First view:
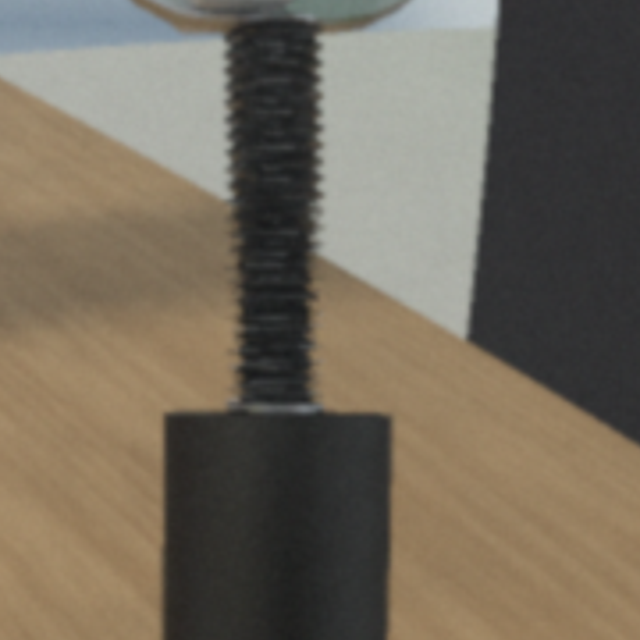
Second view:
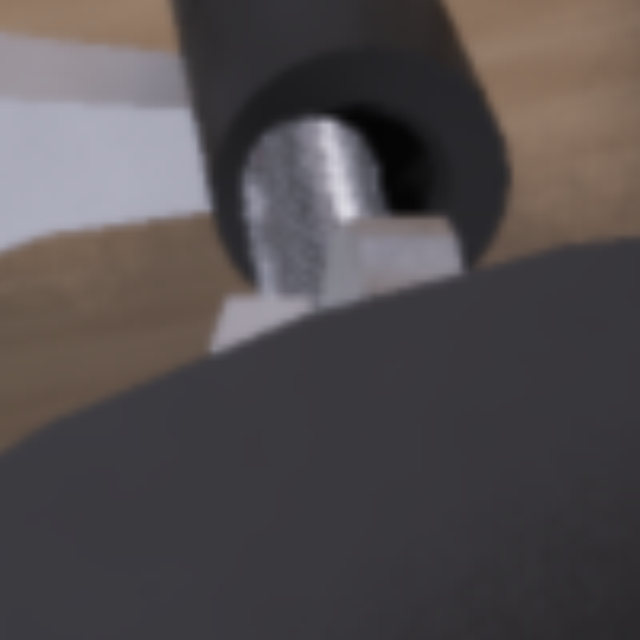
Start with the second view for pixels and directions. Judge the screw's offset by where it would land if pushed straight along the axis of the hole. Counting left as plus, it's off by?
2.2 mm
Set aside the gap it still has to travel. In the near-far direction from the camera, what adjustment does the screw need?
Move it farther from the camera.
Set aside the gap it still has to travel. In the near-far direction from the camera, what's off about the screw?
It's too near the camera.
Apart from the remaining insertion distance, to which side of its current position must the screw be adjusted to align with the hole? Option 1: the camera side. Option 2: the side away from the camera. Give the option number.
2
